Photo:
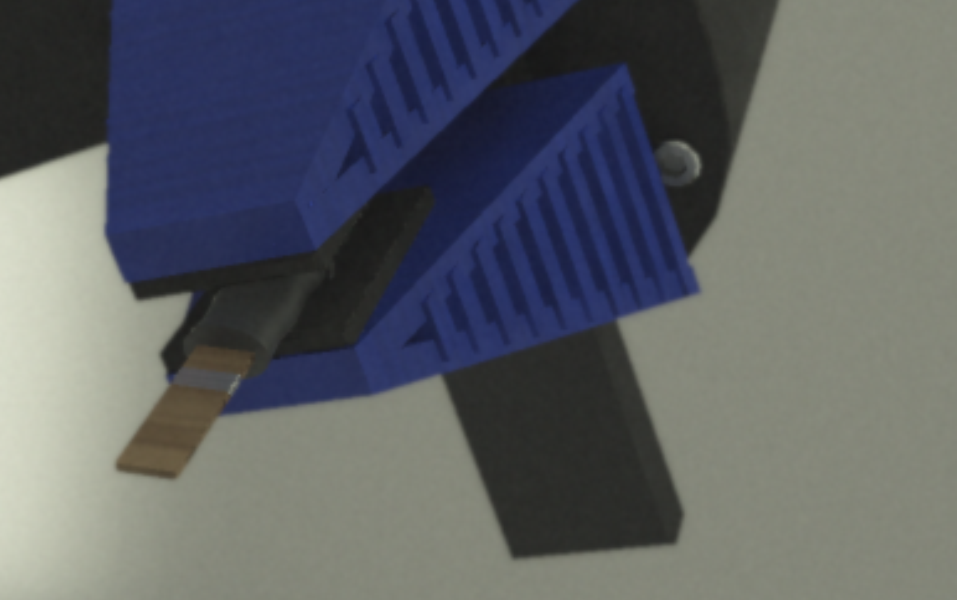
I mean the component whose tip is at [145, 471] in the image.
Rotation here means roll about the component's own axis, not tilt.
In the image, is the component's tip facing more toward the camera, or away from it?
toward
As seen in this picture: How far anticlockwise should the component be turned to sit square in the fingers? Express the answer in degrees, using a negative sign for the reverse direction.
17
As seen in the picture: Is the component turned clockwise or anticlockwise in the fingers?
clockwise
